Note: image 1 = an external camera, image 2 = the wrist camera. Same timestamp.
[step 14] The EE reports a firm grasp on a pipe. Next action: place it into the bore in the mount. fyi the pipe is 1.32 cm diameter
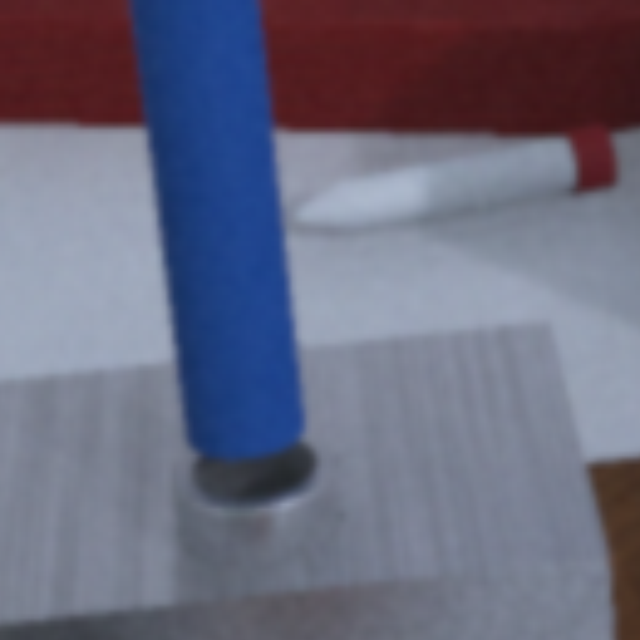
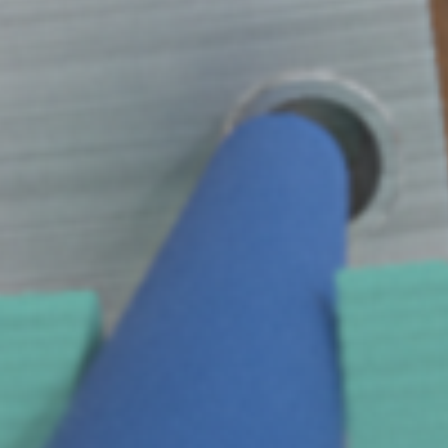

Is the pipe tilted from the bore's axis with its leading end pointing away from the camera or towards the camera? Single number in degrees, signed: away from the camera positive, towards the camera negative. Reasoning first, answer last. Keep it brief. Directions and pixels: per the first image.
If it were straight, the pipe would be seen about 61° from end-on
It's seen about 65° from end-on
Its back end leans 65 - 61 = 4° away from the camera, so its leading end points towards the camera
So: -4

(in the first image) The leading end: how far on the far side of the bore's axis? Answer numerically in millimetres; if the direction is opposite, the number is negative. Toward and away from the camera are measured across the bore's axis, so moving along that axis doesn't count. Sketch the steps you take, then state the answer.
Leading end at (245,432), bore at (253,467)
Gap along the axis ≈ 2.4 mm
Pushed straight in, it lands at (248,451)
Its miss has a component of 16.0 px away from the camera
Scale that way ≈ 4.59 px/mm
Offset = 16.0 / 4.59 = 3.5 mm
So: 3.5
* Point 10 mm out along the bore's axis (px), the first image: (243,386)
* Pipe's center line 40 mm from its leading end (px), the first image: (204,85)
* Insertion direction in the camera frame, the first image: [0.08, 0.90, 0.43]
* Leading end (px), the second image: (277,180)
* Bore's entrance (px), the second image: (311,166)
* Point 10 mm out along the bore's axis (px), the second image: (317,182)
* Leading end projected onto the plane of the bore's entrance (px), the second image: (276,177)

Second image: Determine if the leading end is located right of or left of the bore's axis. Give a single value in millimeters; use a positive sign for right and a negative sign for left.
-3.4
